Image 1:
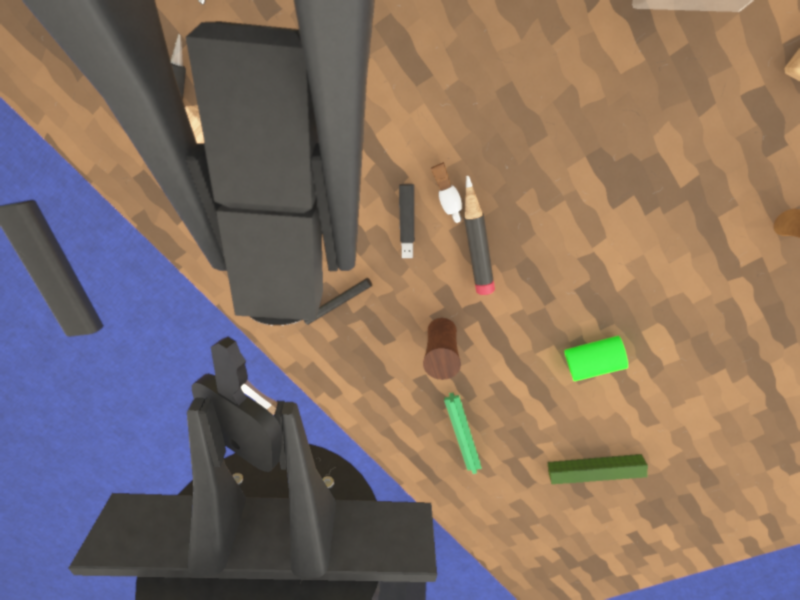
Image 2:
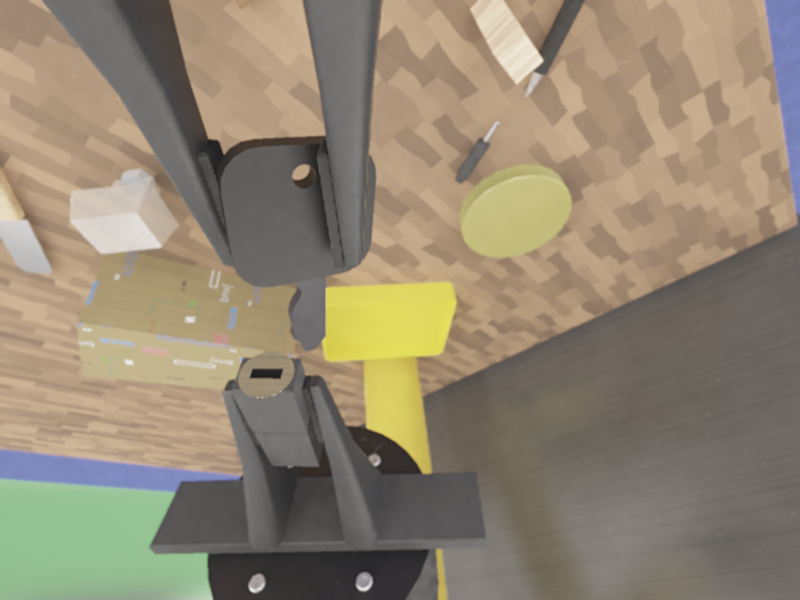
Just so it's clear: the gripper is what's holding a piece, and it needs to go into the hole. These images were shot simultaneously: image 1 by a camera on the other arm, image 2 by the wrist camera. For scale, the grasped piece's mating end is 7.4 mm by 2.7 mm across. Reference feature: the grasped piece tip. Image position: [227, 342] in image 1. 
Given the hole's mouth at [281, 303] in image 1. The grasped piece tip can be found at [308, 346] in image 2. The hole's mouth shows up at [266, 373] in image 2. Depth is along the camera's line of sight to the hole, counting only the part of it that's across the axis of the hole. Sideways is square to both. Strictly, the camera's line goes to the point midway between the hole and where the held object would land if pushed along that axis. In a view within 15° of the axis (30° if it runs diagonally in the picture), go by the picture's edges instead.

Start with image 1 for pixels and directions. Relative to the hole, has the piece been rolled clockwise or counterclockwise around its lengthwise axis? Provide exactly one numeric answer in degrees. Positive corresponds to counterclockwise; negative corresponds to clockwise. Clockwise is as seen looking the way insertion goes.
28.2
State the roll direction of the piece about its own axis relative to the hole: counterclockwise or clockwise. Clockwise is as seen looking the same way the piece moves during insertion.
Counterclockwise
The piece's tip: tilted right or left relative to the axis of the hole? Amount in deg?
Right, 3.3°
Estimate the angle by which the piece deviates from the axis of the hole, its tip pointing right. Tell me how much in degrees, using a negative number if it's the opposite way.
3.3
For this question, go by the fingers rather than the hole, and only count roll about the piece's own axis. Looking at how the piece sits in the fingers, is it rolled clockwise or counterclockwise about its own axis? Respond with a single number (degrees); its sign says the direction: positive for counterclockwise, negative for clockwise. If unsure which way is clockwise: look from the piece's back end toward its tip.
28.6
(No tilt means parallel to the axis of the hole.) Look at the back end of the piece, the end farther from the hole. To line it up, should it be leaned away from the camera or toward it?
Toward it
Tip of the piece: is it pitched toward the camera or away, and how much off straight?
Toward, 9.5°
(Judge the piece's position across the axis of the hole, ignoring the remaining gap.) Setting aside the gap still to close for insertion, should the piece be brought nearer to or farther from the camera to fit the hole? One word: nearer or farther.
nearer
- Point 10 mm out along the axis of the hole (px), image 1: [285, 342]
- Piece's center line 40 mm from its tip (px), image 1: [239, 438]
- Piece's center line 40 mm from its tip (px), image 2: [301, 174]
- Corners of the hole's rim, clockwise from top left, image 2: [252, 368], [283, 368], [280, 378], [249, 378]
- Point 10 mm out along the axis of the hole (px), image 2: [256, 348]
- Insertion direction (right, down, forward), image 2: [0.00, 0.69, 0.72]
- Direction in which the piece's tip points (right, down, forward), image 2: [-0.11, 0.78, 0.62]
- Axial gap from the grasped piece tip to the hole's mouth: 11 mm
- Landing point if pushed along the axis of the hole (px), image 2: [315, 373]
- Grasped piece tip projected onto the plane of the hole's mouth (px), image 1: [218, 299]
